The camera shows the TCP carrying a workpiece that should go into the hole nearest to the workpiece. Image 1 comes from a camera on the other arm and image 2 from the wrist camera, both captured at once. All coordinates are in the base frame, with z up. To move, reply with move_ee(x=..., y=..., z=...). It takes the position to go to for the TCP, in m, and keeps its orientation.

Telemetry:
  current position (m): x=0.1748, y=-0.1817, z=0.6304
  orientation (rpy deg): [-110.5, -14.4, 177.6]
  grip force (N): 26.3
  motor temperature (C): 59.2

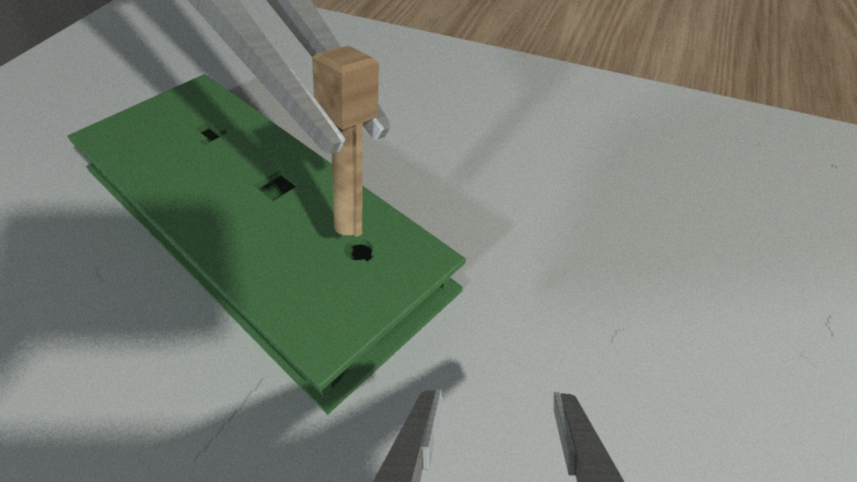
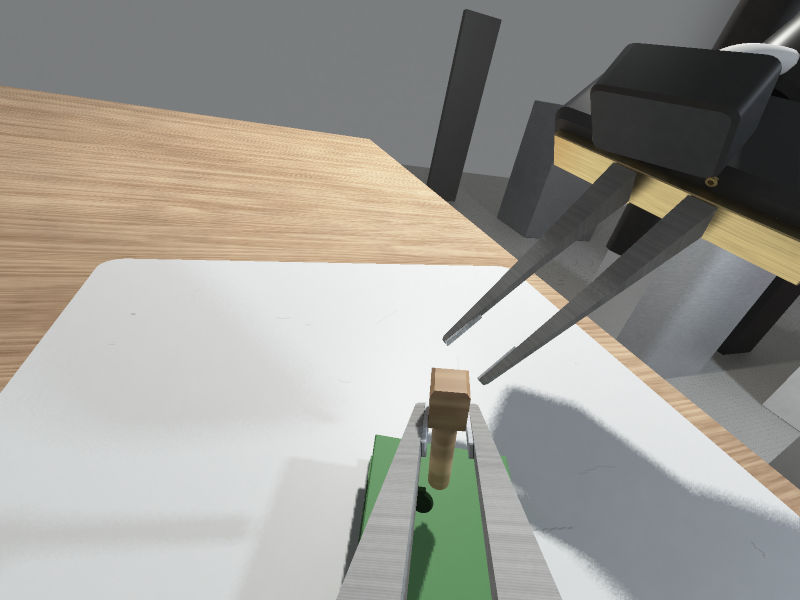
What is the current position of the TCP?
x=0.1748, y=-0.1817, z=0.6304
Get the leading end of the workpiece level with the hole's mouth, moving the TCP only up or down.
move_ee(x=0.1748, y=-0.1817, z=0.6177)
